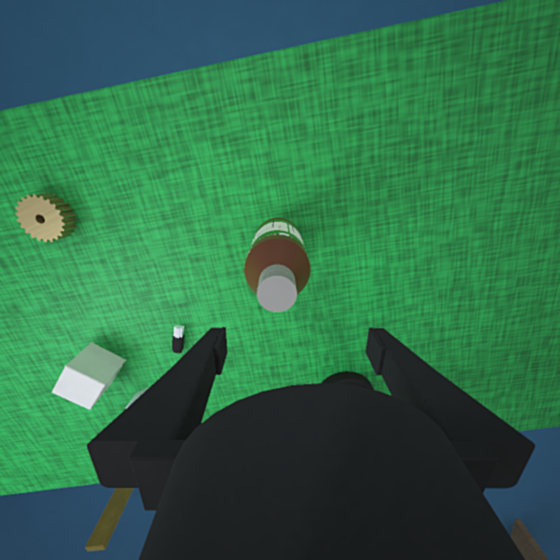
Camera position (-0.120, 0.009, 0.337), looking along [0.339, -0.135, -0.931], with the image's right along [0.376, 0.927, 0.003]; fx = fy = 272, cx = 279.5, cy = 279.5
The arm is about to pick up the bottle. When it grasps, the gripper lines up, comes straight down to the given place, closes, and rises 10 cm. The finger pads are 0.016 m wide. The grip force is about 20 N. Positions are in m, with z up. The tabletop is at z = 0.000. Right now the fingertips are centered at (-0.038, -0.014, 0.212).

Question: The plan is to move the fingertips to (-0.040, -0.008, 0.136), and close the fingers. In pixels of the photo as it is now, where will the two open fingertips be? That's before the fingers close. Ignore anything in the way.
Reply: (249, 282) and (344, 282)

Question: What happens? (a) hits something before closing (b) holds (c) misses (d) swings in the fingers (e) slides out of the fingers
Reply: b
